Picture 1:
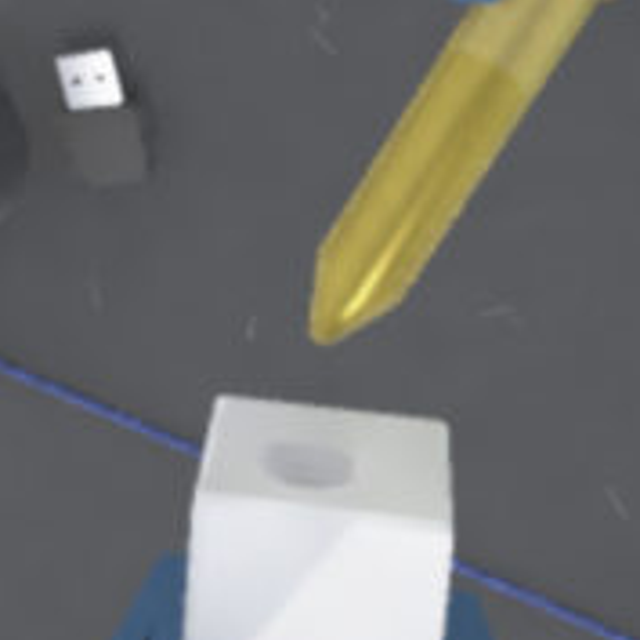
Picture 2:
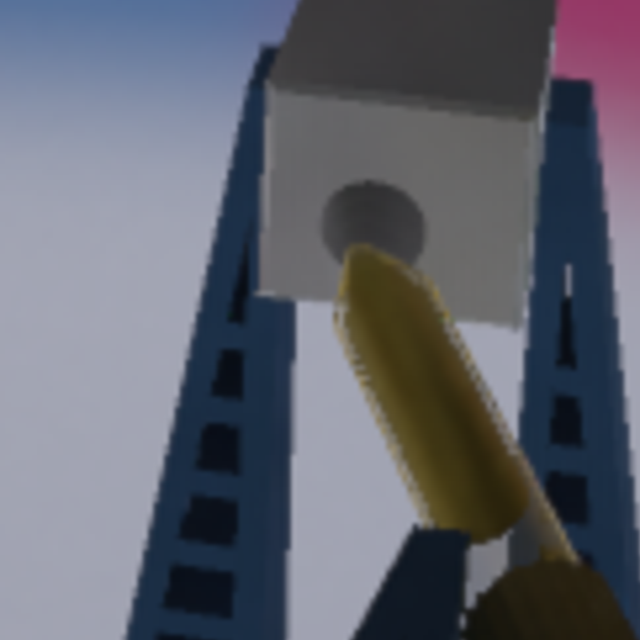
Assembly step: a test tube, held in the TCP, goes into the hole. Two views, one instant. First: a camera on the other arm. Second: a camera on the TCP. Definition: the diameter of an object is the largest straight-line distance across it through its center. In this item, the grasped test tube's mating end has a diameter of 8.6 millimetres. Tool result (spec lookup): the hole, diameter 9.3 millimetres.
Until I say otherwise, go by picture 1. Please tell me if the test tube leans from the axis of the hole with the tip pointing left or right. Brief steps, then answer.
Tip at (319, 338)
30 mm back along its center line: (483, 81)
If it were straight, that would be at (345, 29)
The difference has a component of 141.1 px right
At about 11.4 px/mm, that's 141.1 / 11.4 = 12.4 mm
Its back end leans asin(12.4 / 30) = 24° that way, so its tip points left
Final answer: left
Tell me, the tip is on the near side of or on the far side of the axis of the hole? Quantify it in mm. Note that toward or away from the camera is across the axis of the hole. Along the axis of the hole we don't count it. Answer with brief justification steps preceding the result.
Picture 1: tip at (319, 338), hole at (308, 463)
Picture 2: tip at (358, 253), hole at (373, 229)
Let g be the gap along the axis, d the offset away from picture 1's camera, and s the offset to the right in picture 1
s ≈ 0.1 mm
In picture 1 it looks 11.5 mm out along the axis: 0.88 g + 0.47 d = 11.5
In picture 2 it looks 2.2 mm out along the axis: 0.49 g - 0.86 d - 0.16 s = 2.2
Solving: g = 11.1 mm, d = 3.7 mm
Final answer: far side, 3.7 mm
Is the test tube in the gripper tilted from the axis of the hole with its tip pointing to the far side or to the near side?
far side
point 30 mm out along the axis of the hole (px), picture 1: (333, 160)
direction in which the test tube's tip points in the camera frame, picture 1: [-0.44, 0.81, 0.39]
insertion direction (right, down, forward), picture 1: [-0.05, 0.96, 0.26]
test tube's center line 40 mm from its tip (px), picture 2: (525, 596)
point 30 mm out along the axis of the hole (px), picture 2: (321, 419)
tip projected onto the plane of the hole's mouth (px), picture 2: (375, 190)
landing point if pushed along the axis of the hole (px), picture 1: (310, 444)
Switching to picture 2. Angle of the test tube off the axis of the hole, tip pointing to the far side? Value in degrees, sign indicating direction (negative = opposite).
-1
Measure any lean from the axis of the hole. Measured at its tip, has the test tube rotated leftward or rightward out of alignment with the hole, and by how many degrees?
Leftward, 25°
